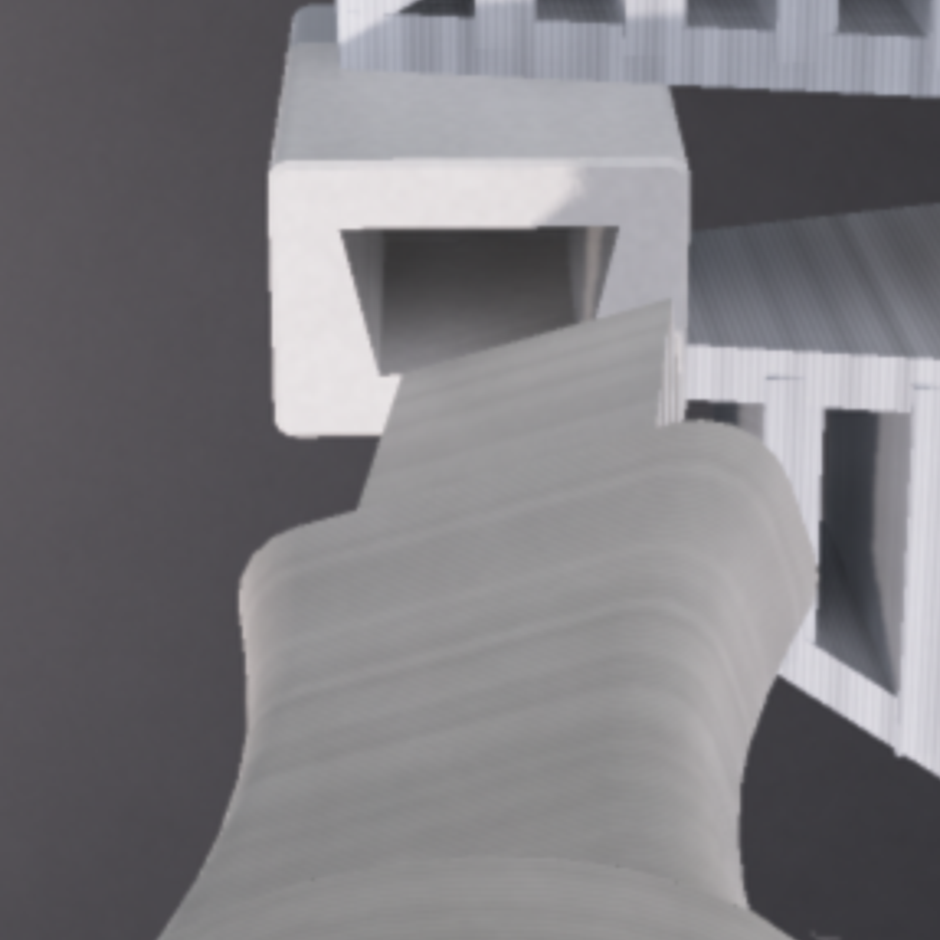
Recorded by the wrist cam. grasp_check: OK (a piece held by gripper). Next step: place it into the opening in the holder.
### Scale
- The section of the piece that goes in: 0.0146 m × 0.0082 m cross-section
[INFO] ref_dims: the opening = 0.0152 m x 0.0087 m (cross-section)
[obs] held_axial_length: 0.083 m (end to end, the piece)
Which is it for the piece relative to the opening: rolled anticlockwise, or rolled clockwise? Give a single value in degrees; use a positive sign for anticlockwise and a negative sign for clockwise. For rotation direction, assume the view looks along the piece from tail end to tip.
19
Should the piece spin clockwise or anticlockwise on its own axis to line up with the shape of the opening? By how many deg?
Clockwise, 19°
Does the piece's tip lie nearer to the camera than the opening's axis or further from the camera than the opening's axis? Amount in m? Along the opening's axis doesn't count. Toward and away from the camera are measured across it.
Further, 0.002 m
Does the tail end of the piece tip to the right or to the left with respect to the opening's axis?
Left
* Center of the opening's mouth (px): (479, 301)
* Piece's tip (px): (562, 402)
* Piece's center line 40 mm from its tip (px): (481, 814)
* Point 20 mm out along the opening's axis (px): (485, 456)
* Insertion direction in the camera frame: [-0.03, -0.34, 0.94]
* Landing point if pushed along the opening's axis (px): (554, 325)
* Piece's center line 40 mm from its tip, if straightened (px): (602, 815)
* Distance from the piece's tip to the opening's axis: 0.004 m
